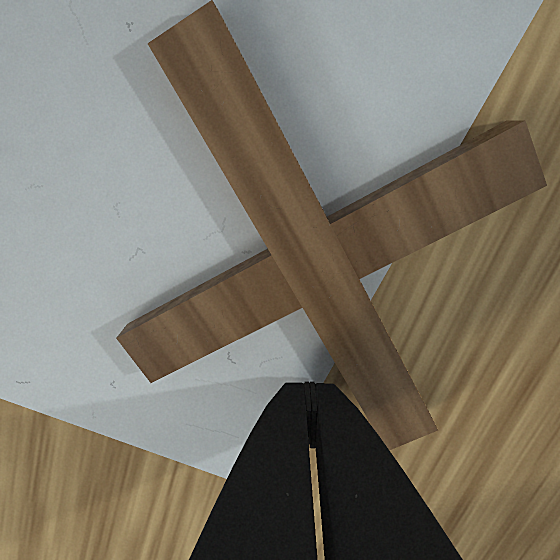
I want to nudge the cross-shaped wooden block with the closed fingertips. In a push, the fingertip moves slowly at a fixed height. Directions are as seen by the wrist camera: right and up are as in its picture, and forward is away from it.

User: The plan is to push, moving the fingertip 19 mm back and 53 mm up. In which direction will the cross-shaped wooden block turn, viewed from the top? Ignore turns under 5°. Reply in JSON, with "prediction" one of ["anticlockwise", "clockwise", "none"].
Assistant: {"prediction": "none"}

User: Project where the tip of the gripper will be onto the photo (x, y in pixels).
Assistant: (313, 247)

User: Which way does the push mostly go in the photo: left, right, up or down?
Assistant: up

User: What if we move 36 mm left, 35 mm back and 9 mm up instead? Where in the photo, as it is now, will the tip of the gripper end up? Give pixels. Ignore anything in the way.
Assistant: (184, 402)

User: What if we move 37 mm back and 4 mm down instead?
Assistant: (317, 453)
